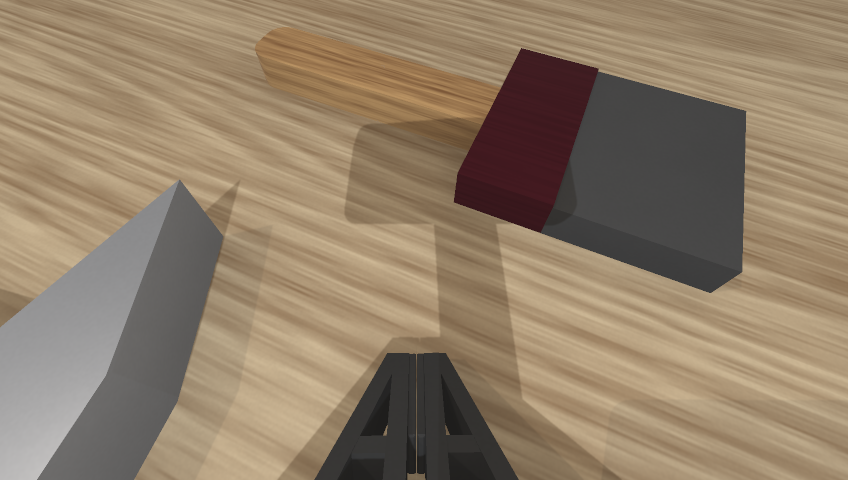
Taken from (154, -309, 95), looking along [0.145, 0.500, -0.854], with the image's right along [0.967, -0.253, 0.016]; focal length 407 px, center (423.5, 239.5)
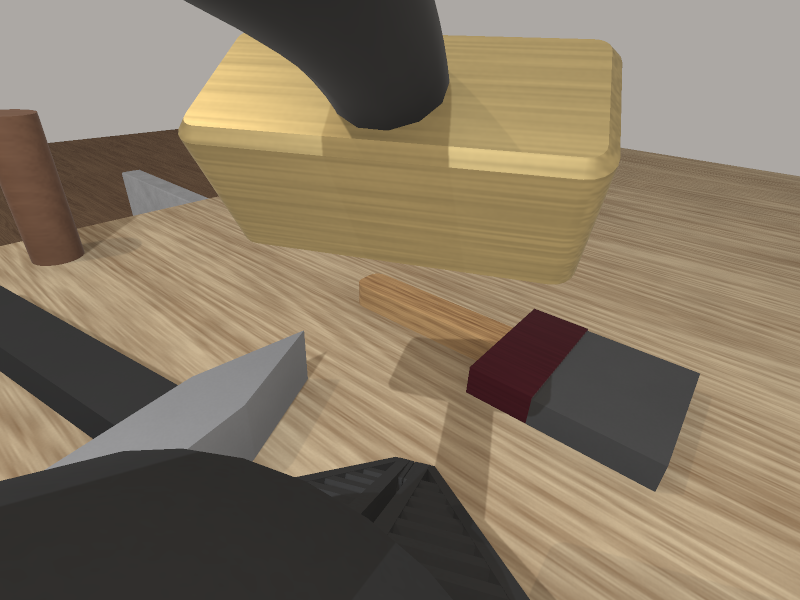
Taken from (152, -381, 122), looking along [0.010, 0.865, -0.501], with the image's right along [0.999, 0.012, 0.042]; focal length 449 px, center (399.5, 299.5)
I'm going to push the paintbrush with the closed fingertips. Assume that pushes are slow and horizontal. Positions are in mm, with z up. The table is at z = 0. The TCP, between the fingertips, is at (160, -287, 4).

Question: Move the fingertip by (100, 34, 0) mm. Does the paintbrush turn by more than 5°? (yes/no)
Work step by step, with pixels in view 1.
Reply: The push goes from (416, 369) to (715, 169).
In view 1, it goes mostly right.
The center of mass is at (522, 130). Projected to the push's height, it's at (521, 134).
The push's line passes below the center of mass.
Pushing right, below the center of mass, turns it counterclockwise.
Answer: yes

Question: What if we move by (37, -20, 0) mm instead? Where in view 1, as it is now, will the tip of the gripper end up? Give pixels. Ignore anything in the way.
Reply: (613, 420)

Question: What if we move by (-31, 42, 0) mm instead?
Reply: (260, 241)
